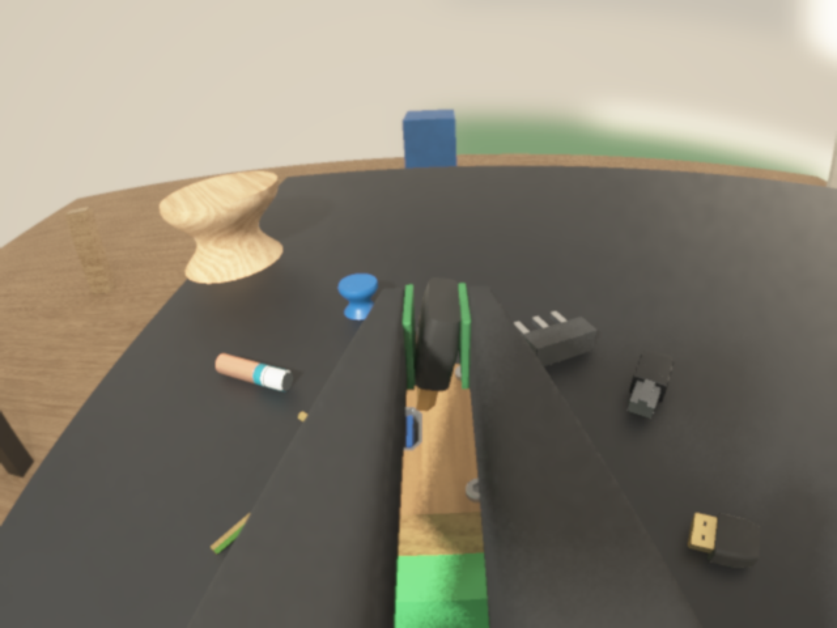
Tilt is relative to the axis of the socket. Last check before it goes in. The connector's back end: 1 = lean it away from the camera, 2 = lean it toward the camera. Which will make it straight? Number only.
1

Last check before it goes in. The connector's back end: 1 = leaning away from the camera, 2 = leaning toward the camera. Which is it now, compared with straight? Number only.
2

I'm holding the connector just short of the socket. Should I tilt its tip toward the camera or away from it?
Toward the camera.

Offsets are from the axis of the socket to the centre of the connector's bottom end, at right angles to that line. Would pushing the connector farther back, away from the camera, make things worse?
No

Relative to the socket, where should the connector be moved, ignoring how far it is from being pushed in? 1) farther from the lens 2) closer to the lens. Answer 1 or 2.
1

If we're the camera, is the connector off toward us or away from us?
toward us

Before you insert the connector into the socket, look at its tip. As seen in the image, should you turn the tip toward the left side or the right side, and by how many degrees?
The right side, 11 degrees

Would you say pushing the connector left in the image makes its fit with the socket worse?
No
